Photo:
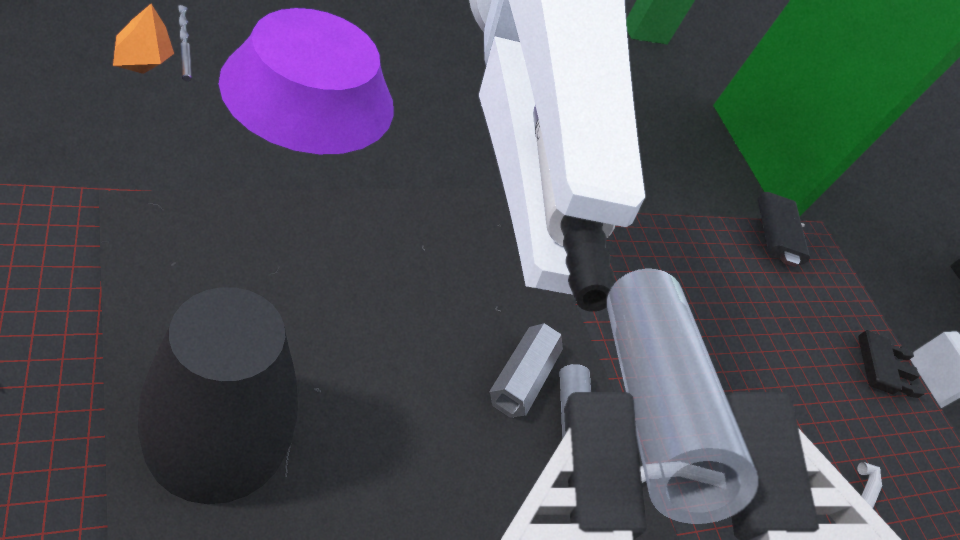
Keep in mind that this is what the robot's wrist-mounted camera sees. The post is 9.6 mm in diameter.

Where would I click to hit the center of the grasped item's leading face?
(644, 300)
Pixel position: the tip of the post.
(594, 298)
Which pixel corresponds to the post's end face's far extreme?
(597, 311)
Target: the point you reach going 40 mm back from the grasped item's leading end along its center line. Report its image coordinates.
(691, 449)
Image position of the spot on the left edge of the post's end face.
(576, 302)
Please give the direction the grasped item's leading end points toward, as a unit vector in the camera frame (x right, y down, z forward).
[0.03, -0.51, 0.86]
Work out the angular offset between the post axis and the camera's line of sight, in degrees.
44°
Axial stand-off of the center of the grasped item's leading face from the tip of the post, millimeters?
4 mm
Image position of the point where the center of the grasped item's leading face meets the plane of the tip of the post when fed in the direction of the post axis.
(641, 287)
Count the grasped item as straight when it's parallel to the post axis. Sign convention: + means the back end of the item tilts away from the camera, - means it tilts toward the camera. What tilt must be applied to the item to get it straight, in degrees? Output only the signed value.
+11
